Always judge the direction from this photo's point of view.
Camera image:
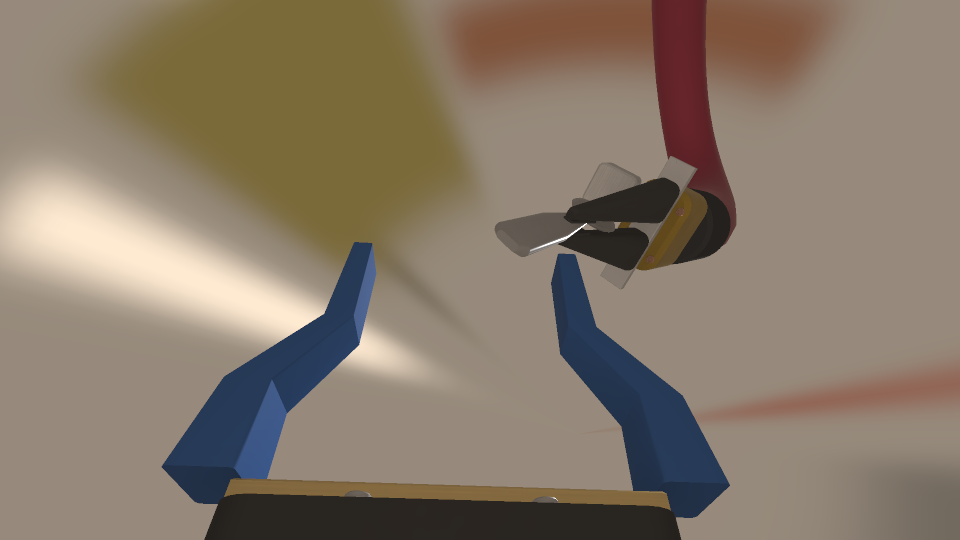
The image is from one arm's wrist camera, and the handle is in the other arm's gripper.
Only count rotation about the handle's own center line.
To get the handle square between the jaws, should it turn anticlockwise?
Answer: yes
